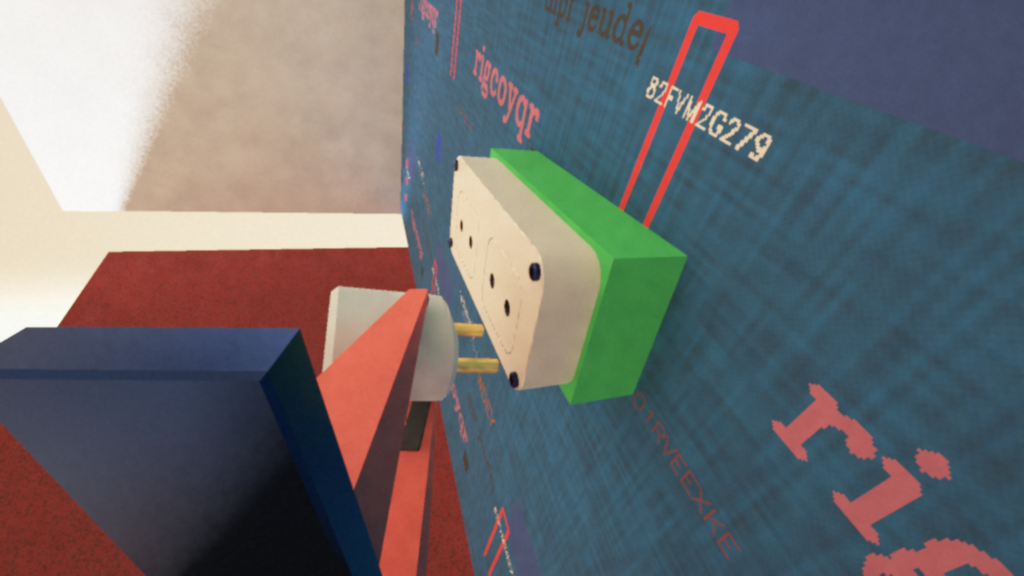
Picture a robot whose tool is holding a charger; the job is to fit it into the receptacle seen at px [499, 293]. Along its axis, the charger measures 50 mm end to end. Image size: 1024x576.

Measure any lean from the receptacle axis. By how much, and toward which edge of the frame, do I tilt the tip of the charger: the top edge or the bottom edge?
8° toward the top edge
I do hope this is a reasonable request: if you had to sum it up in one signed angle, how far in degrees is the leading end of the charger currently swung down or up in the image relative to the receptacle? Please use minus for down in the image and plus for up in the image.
-8°
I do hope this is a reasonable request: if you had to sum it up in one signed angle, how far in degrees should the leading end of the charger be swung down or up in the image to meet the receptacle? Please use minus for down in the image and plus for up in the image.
+8°
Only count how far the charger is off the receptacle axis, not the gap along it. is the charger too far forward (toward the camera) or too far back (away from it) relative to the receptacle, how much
too far forward, 14.2 mm
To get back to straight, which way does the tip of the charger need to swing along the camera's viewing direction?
Toward the camera
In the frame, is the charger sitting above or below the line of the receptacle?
Below
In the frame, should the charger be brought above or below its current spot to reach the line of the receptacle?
Above
